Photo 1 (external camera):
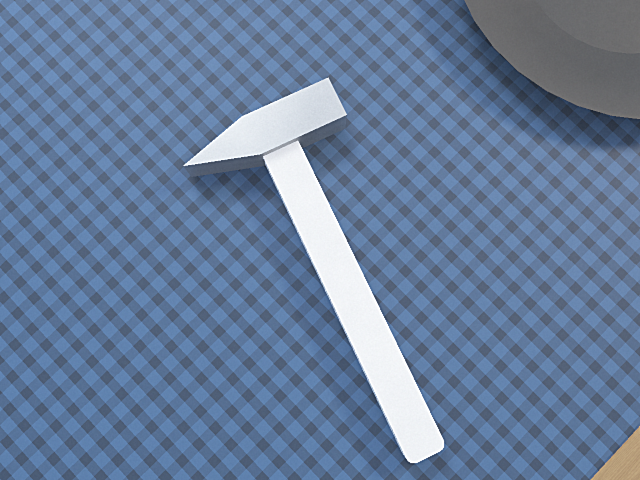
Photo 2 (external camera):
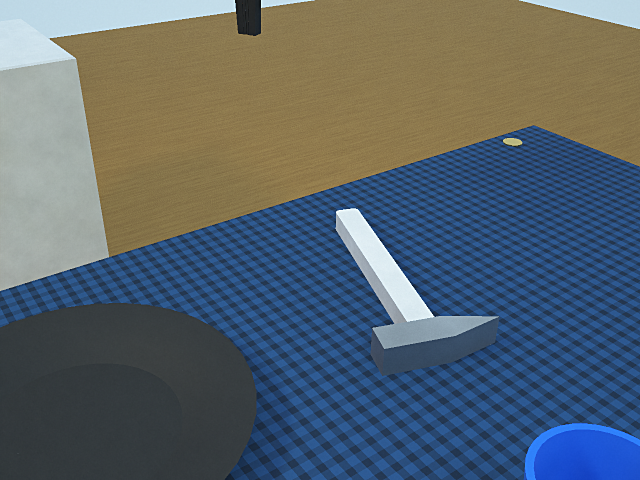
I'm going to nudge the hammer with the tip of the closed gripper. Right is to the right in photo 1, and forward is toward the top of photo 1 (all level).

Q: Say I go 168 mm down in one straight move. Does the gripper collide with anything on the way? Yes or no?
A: No
